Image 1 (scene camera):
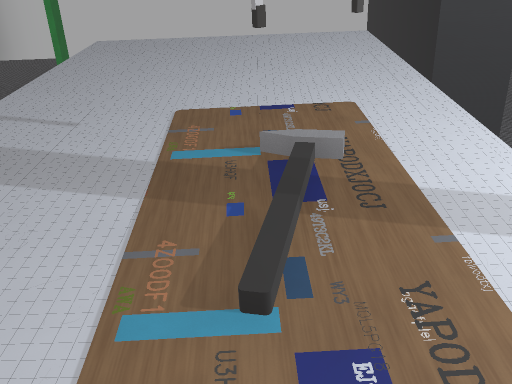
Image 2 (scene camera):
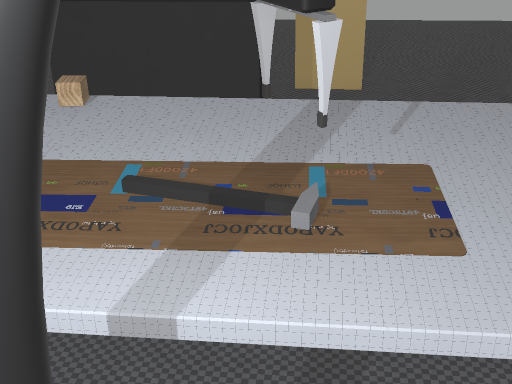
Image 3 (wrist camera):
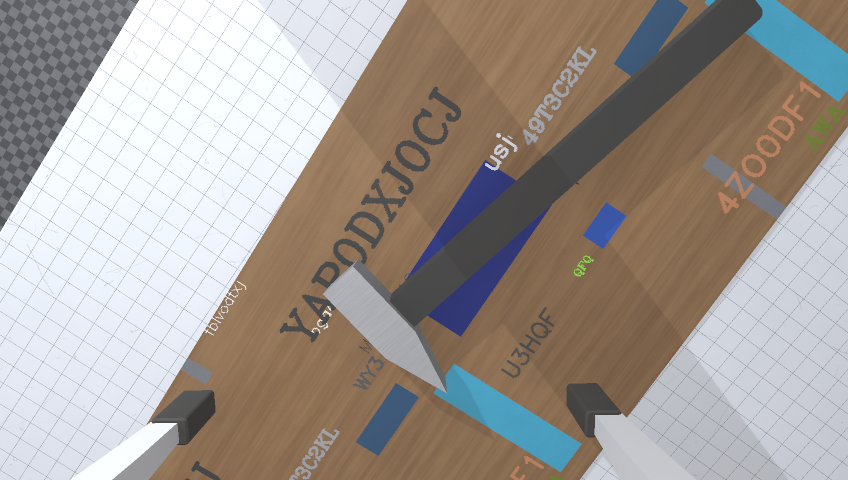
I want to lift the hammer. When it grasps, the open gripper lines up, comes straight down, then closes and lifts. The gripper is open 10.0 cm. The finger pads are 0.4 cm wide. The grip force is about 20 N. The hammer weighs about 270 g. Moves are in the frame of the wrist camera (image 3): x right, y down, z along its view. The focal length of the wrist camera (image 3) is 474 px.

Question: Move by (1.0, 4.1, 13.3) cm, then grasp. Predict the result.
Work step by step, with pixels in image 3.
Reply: Open fingertips: (335, 393) and (512, 390)
Their height above the table: 0.3 cm
Way in: clear.
Between the pads: nothing. They close 0.6 cm to the side of it.
Answer: The fingers miss it, and close on air.
